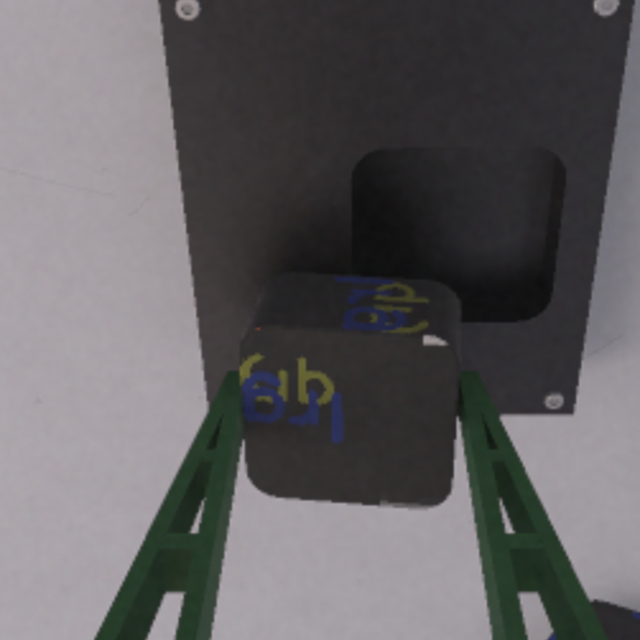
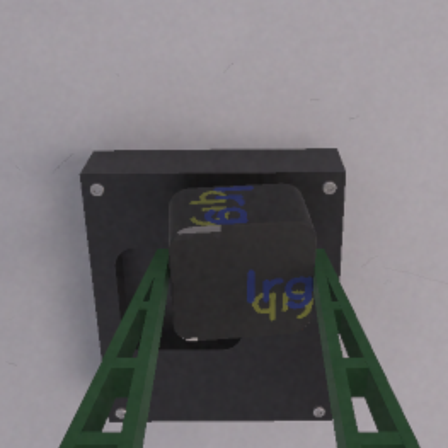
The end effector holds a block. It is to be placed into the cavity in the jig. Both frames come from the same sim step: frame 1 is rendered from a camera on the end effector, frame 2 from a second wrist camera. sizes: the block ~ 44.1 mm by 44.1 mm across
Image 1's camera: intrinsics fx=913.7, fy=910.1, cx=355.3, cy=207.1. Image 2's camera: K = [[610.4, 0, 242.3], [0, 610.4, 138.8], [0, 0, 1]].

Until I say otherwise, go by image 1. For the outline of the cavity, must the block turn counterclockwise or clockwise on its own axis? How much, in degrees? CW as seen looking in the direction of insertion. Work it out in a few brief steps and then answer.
Across its leading end, its midline runs from (266, 353) to (455, 366)
Matched to the cavity, that would run from (266, 354) to (455, 365)
So it's rolled about 1° clockwise
Answer: counterclockwise, 1°
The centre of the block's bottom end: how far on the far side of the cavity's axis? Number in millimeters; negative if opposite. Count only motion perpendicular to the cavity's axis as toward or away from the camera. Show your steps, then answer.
Image 1: leading end at (359, 359), cavity at (455, 240)
Image 2: leading end at (236, 240), cavity at (180, 300)
Let g be the gap along the axis, d the offset away from image 1's camera, and s the offset to the right in image 1
s ≈ -23.3 mm
In image 1 it looks 23.1 mm out along the axis: 0.54 g + 0.84 d + 0.09 s = 23.1
In image 2 it looks -21.9 mm out along the axis: 0.6 g - 0.77 d + 0.21 s = -21.9
Solving: g = 5.6 mm, d = 26.4 mm
Answer: 26.4
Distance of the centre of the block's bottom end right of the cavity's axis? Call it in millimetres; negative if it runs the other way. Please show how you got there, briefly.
Leading end at (359, 359), cavity at (455, 240)
Gap along the axis ≈ 5.7 mm
Pushed straight in, it lands at (359, 343)
Its miss has a component of 104.0 px left
Scale that way ≈ 4.47 px/mm
Offset = 104.0 / 4.47 = 23.3 mm
Answer: -23.3
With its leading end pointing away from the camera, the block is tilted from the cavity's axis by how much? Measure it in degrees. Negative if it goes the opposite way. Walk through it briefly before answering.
If it were straight, the block would be seen about 40° from end-on
It's seen about 35° from end-on
Its back end leans 40 - 35 = 5° toward the camera, so its leading end points away from the camera
Answer: 5
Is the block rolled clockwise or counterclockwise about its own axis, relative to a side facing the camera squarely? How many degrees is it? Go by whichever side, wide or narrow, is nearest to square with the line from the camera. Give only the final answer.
counterclockwise, 8°
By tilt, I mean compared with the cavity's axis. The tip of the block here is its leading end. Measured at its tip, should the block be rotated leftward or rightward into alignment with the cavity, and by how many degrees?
Leftward, 6°
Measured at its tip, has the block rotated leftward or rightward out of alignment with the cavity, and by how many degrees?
Rightward, 6°
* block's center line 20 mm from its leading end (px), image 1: (349, 414)
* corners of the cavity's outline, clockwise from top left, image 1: (350, 148), (570, 146), (549, 321), (352, 323)
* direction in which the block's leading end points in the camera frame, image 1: [0.11, -0.42, 0.90]
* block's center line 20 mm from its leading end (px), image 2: (242, 279)
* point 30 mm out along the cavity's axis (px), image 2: (171, 358)
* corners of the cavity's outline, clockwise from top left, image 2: (113, 248), (240, 247), (242, 349), (123, 350)
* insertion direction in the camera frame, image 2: [0.00, -0.37, 0.93]
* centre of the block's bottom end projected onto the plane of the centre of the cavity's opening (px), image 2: (236, 232)
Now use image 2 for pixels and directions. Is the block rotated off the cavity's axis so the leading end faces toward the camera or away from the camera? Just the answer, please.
toward
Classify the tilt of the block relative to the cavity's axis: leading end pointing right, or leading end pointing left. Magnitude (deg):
left, 7°
